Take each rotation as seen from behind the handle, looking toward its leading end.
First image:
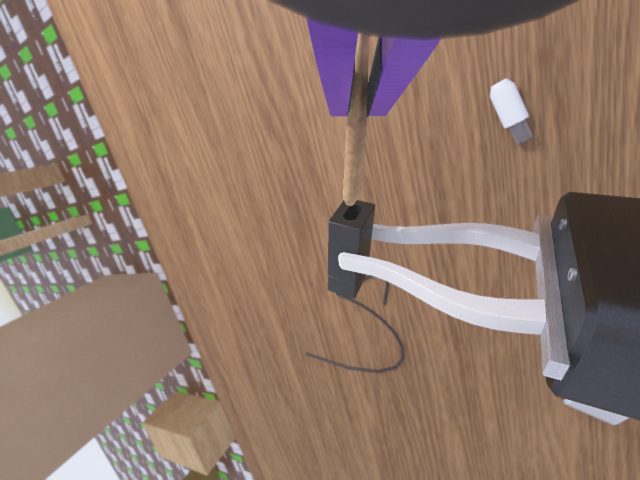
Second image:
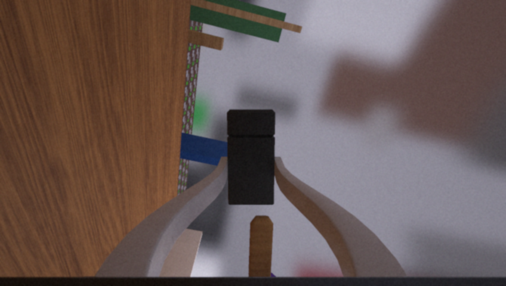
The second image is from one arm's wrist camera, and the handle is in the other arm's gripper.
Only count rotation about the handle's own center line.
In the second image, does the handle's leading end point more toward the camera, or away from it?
Toward
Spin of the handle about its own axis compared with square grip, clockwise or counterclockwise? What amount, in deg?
Clockwise, 22°
